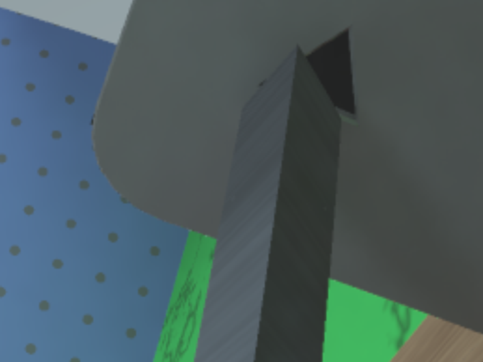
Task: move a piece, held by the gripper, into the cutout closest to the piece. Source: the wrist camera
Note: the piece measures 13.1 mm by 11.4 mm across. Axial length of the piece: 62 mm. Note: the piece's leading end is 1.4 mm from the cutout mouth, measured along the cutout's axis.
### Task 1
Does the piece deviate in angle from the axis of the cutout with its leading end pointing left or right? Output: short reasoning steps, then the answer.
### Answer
Leading end at [293, 90]
30 mm back along its center line: [269, 272]
If it were straight, that would be at [293, 231]
The difference has a component of 26.7 px left
At about 9.79 px/mm, that's 26.7 / 9.79 = 2.7 mm
Its rear end leans asin(2.7 / 30) = 5° that way, so its leading end points right
So: right

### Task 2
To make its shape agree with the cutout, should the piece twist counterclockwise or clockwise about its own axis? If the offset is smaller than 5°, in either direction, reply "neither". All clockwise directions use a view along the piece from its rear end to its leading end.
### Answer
clockwise

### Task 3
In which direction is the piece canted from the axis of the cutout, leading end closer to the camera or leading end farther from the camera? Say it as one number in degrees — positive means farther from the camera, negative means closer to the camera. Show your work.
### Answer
If it were straight, the piece would be seen about 28° from end-on
It's seen about 39° from end-on
Its rear end leans 39 - 28 = 11° farther from the camera, so its leading end points closer to the camera
So: -11

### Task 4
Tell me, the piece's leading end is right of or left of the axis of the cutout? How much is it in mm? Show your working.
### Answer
Leading end at [293, 90], cutout at [322, 80]
Gap along the axis ≈ 1.4 mm
Pushed straight in, it lands at [293, 86]
Its miss has a component of 29.0 px left
Scale that way ≈ 7.74 px/mm
Offset = 29.0 / 7.74 = 3.7 mm
So: left, 3.7 mm

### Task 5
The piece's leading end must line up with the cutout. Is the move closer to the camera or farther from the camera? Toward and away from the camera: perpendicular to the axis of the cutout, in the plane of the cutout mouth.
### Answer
closer

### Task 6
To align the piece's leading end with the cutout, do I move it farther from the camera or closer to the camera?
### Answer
closer
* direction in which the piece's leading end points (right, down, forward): [0.13, -0.84, 0.53]
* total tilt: 12°
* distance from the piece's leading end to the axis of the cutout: 3.8 mm
